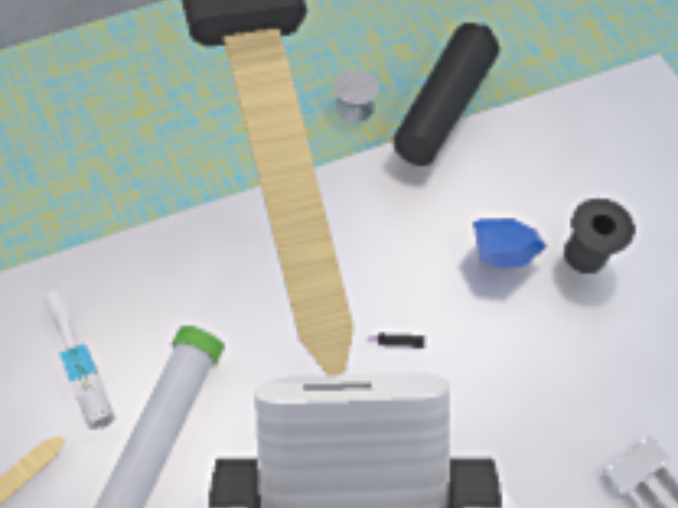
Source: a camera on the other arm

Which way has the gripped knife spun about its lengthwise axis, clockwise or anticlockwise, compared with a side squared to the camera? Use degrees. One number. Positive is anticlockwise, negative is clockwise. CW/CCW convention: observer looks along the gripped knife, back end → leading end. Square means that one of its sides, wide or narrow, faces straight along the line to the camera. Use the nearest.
+11.6

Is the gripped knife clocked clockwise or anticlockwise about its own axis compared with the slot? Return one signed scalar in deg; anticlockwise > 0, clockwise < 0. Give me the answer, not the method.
+12.0

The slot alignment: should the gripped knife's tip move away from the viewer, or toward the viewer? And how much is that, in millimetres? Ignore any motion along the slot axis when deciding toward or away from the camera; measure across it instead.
toward, 2.1 mm

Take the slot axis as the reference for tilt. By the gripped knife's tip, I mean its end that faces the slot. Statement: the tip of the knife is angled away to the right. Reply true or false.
true

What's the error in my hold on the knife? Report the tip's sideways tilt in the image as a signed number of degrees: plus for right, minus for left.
12.7°

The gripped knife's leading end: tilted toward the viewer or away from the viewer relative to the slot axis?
toward

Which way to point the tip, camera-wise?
Away from the camera.
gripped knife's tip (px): [337, 374]
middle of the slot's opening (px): [337, 386]
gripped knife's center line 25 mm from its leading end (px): [304, 246]
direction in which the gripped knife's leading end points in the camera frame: [0.24, 0.97, -0.04]
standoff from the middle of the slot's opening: 1.6 mm
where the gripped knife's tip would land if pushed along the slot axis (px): [337, 383]
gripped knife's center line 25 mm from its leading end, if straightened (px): [333, 243]
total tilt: 22.4 degrees
